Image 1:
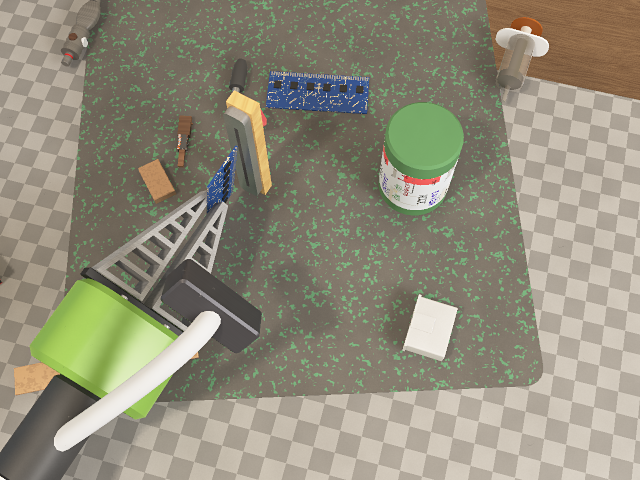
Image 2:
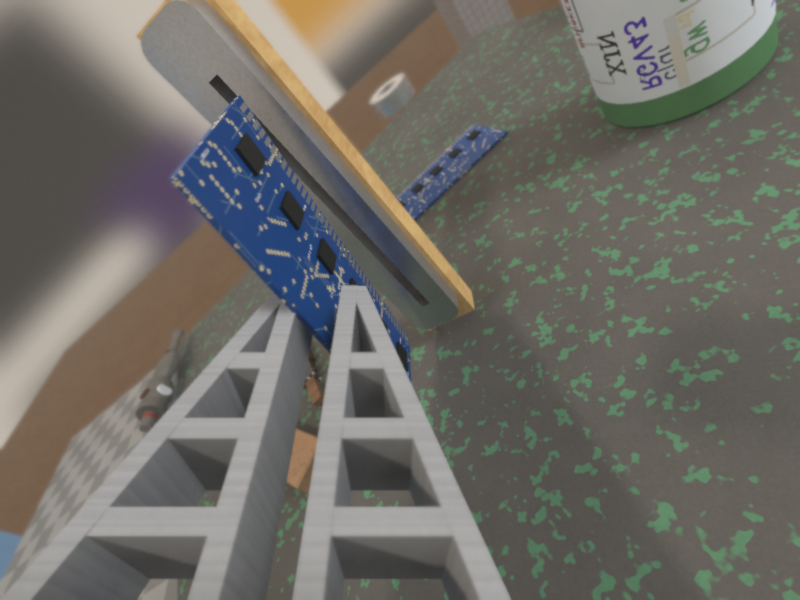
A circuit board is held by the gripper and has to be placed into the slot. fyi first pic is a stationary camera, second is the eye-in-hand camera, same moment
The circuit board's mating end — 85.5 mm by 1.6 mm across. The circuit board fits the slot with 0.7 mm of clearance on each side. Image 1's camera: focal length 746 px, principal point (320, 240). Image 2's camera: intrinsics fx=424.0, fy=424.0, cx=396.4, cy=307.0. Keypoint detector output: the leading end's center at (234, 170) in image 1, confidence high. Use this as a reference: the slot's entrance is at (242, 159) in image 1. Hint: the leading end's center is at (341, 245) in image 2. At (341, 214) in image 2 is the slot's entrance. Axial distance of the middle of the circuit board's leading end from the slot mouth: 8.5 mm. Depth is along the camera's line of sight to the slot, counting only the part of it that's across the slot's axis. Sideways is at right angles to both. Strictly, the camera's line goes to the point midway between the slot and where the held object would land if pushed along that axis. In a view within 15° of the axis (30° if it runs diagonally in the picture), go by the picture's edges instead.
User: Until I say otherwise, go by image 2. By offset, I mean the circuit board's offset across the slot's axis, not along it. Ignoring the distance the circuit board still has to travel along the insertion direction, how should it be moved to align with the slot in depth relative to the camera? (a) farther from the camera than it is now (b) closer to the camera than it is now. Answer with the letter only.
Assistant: b
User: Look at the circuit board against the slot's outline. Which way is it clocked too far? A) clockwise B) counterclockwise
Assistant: A
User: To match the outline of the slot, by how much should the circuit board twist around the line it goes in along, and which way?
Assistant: Anticlockwise, 10°.
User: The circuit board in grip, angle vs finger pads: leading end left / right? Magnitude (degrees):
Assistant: 0 deg
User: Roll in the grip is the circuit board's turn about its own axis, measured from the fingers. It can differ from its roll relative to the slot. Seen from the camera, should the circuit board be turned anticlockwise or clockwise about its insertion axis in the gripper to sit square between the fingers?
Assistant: Clockwise
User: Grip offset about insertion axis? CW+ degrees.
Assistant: -26°
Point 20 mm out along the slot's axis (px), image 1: (227, 181)
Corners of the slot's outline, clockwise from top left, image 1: (234, 128), (237, 130), (249, 186), (246, 185)
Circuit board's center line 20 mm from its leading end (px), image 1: (219, 191)
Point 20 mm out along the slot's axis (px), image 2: (332, 259)
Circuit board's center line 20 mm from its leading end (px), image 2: (334, 294)
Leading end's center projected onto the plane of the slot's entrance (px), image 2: (345, 228)
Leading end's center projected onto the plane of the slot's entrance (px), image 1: (240, 161)
